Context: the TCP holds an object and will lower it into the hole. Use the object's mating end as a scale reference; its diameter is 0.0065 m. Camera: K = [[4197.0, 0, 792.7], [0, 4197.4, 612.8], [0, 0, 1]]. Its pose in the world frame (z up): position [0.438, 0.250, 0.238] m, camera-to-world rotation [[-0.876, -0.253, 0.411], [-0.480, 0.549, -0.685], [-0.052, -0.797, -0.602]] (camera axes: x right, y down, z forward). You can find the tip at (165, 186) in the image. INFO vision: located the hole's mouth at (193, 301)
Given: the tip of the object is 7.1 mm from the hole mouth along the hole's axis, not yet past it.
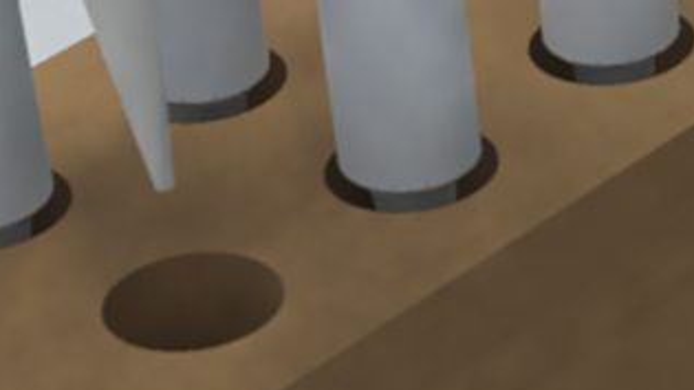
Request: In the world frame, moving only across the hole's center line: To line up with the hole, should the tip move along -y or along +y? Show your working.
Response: Move right ≈ 0.6 mm, along [-0.76, -0.65, 0.00]
Move farther from the camera ≈ -3.5 mm, along [0.65, -0.76, 0.00]
y: 0.6 × -0.65 + -3.5 × -0.76 = 2.3 mm
So: +y
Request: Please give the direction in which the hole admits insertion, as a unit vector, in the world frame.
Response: [0.00, 0.00, -1.00]
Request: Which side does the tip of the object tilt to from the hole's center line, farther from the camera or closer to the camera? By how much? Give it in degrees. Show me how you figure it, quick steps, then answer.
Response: If it were straight, the object would be seen about 60° from end-on
It's seen about 70° from end-on
Its back end leans 70 - 60 = 10° farther from the camera, so its tip points closer to the camera
So: Closer, 10 degrees
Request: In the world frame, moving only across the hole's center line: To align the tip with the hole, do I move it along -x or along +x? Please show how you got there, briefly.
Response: Move right ≈ 0.6 mm, along [-0.76, -0.65, 0.00]
Move farther from the camera ≈ -3.5 mm, along [0.65, -0.76, 0.00]
x: 0.6 × -0.76 + -3.5 × 0.65 = -2.7 mm
So: -x
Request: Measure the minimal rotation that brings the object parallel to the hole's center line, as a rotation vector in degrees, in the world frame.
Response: [-5, -9, 0]
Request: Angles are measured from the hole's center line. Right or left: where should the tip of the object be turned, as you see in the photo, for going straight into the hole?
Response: left
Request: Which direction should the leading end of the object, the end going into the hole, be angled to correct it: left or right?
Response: left
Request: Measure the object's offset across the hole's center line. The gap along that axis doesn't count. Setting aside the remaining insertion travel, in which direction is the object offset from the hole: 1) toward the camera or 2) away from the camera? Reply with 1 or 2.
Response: 2
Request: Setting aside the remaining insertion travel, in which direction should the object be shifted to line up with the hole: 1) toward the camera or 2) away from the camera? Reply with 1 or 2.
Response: 1
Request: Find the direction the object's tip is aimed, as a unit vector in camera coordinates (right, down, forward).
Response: [0.15, 0.87, 0.47]
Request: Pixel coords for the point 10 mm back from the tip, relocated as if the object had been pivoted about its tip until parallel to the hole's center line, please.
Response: (143, 56)
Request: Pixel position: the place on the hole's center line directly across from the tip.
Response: (178, 211)
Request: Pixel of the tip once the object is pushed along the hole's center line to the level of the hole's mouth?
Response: (179, 275)
